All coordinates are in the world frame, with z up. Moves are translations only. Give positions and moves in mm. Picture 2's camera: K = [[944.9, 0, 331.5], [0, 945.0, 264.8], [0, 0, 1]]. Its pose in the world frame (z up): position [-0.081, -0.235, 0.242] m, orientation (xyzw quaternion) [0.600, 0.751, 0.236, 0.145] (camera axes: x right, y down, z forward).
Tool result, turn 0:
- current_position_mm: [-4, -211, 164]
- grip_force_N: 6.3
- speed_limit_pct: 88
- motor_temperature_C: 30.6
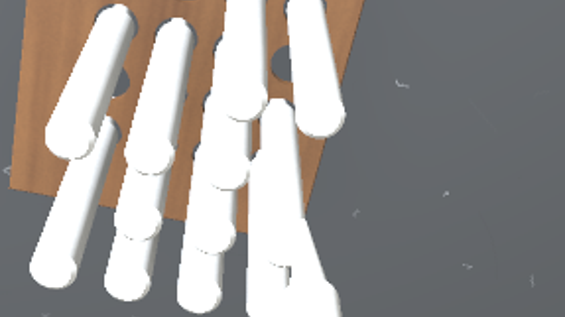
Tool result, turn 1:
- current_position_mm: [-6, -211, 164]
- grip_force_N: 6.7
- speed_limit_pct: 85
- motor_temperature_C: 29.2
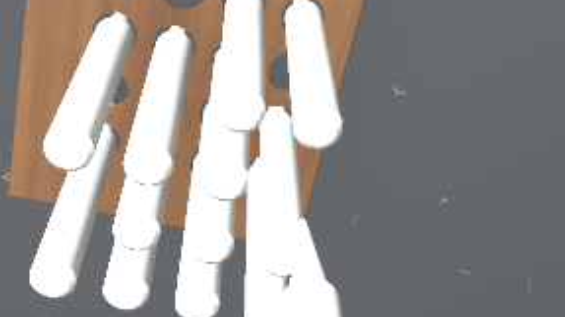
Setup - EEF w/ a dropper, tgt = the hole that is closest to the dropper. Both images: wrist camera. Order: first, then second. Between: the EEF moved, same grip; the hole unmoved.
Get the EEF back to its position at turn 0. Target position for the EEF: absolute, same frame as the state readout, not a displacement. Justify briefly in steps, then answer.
Now at [-6, -211, 164]
Move by [2, 0, 0]
x: -6 + 2 = -4
y: -211 + 0 = -211
z: 164 + 0 = 164
Answer: [-4, -211, 164]

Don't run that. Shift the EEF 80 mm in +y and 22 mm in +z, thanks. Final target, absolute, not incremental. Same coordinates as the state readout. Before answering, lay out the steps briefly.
Now at [-6, -211, 164]
Move by [0, 80, 22]
x: -6 + 0 = -6
y: -211 + 80 = -131
z: 164 + 22 = 186
Answer: [-6, -131, 186]
